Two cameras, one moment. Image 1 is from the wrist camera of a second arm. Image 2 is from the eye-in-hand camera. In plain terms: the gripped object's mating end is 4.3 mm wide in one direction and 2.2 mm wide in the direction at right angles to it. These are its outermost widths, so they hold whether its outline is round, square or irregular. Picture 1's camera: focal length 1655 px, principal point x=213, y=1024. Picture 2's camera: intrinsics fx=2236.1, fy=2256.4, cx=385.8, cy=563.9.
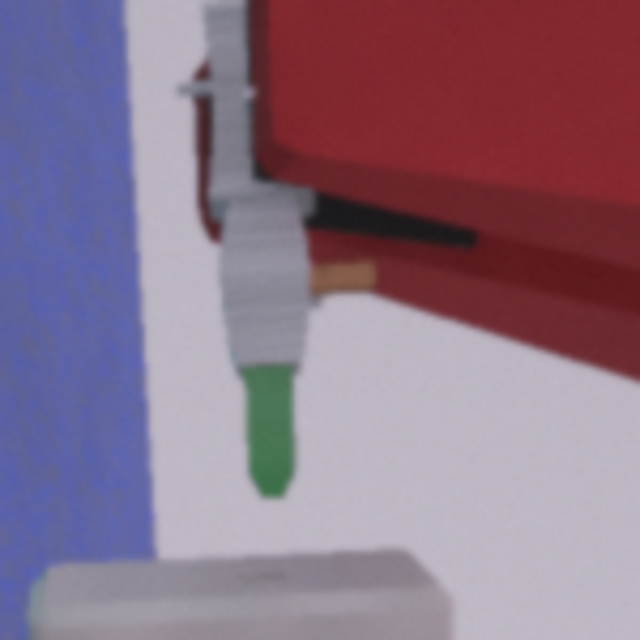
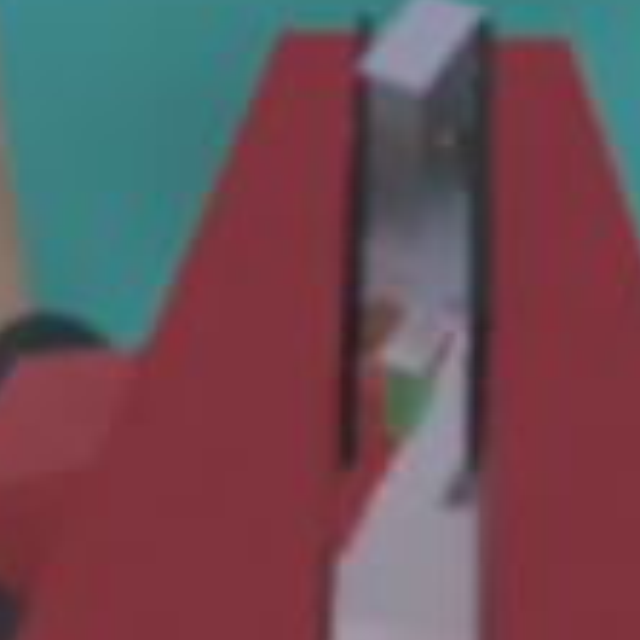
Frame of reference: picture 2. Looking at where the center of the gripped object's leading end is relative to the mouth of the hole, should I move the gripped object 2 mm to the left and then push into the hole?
Not yet. That move goes the wrong way. Swing the gripped object's rear end 16° to the left and 14° further from the camera, pivoting on its tip. Roll it 6° anticlockwise, as seen from its rear end. Move the gripped object 2 mm to the right. Then guide it straight in.

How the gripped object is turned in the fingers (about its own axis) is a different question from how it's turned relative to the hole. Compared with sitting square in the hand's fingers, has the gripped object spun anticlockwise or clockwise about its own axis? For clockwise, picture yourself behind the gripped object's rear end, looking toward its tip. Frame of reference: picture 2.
Clockwise
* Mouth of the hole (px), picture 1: x=260, y=577
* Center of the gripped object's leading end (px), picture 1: x=273, y=498
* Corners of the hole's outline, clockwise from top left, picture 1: x=232, y=575, x=286, y=573, x=289, y=579, x=235, y=582
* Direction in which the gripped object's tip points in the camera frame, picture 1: [0.04, 1.00, 0.09]
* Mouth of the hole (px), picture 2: x=463, y=486
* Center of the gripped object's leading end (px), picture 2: x=408, y=431
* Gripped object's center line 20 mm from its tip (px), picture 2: x=414, y=256
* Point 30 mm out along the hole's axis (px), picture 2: x=339, y=201
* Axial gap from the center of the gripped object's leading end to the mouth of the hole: 7 mm
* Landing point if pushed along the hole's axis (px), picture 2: x=436, y=494
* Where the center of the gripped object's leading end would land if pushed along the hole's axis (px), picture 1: x=274, y=582
